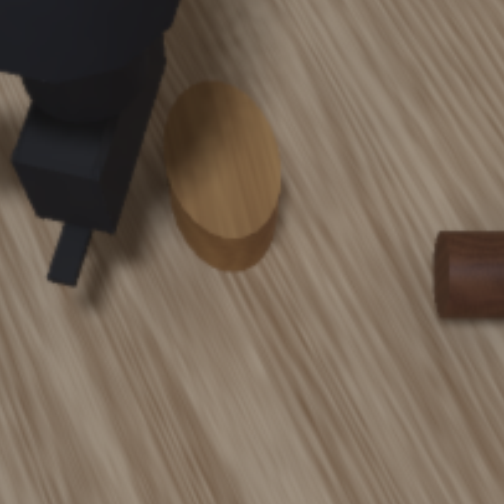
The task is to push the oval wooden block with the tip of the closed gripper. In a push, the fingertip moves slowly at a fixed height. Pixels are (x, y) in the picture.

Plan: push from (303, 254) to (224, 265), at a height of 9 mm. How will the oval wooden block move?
It slides, and turns clockwise by about 25° (seen from above).
